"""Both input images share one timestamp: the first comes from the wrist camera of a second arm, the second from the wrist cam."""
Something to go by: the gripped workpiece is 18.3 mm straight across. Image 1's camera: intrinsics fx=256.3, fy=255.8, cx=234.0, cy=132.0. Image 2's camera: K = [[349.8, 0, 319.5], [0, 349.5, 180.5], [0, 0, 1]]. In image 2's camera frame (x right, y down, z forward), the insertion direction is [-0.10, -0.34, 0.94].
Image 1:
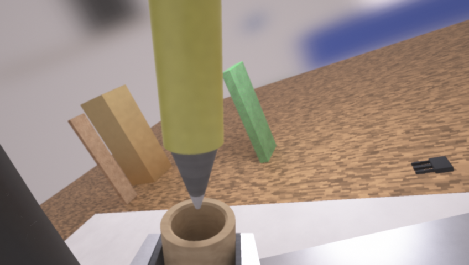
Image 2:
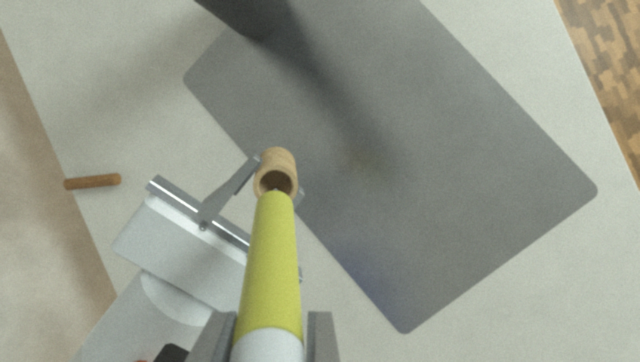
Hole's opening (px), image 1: (198, 219)
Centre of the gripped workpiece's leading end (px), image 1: (197, 207)
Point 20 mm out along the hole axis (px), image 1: (195, 168)
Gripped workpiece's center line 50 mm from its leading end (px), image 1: (188, 54)
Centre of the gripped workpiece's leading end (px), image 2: (275, 190)
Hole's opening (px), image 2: (275, 186)
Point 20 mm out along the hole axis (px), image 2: (275, 200)
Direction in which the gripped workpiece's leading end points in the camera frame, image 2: [-0.10, -0.34, 0.94]
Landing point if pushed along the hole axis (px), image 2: (275, 187)
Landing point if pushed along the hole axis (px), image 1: (198, 219)
